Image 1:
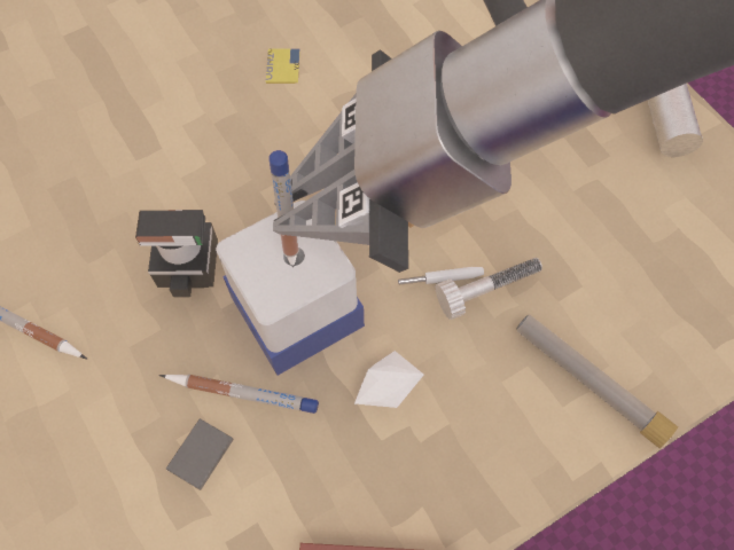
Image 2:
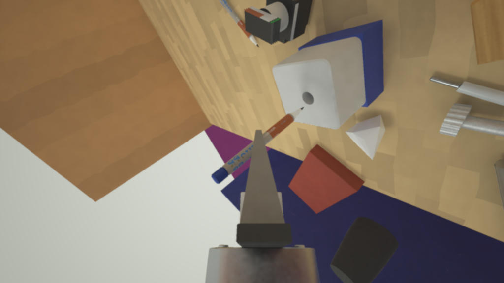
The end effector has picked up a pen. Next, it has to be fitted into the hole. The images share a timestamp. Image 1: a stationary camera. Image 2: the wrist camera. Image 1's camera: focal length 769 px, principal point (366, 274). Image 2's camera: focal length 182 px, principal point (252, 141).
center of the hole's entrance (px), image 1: (294, 256)
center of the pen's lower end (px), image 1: (293, 267)
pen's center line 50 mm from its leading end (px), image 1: (286, 217)
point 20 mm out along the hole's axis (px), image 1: (290, 238)
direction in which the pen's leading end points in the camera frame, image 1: [-0.02, 0.47, 0.88]
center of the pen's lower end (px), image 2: (303, 107)
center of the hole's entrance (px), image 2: (307, 98)
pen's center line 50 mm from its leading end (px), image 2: (264, 138)
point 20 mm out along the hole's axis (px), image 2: (292, 110)
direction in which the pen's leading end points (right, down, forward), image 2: [0.72, -0.57, 0.40]
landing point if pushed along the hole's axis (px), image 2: (305, 105)
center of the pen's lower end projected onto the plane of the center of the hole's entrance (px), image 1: (293, 269)
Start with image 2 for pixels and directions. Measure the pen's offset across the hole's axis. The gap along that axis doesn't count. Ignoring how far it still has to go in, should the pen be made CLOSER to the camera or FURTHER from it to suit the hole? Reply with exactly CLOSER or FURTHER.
CLOSER
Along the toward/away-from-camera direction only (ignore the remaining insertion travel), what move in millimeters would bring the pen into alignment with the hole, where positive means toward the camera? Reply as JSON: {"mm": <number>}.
{"mm": 7}
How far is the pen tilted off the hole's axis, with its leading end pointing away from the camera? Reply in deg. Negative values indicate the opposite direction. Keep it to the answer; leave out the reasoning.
+3
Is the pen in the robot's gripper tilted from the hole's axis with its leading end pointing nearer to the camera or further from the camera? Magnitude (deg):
further, 3°
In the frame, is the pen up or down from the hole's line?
It's down from the line in the frame.
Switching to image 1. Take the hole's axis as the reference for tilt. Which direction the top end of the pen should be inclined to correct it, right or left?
It should be inclined to the left.
